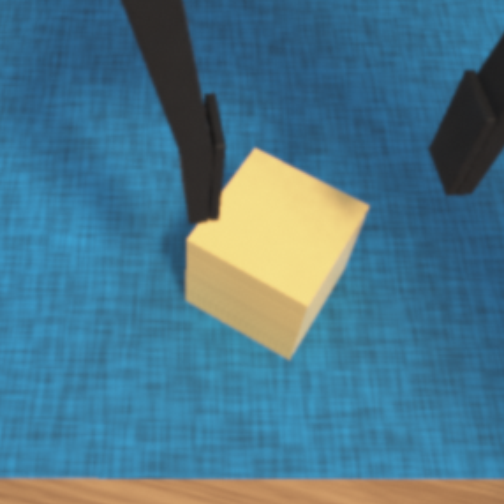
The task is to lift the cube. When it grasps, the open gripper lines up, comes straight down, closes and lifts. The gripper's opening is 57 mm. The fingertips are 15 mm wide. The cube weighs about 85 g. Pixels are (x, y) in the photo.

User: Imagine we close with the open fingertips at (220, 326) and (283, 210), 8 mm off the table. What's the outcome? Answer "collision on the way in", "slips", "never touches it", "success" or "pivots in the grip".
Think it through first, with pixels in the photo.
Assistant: Way in: clear.
The fingers overlap it by 37 mm from their tips.
Width at the pads: 46 mm
Once gripped, the pads press on it about 5° from head-on.
Weight: about 85 g
Center of mass: (272, 255), 7 mm horizontally from the middle of where it's gripped
The pads can hold that.
Answer: success
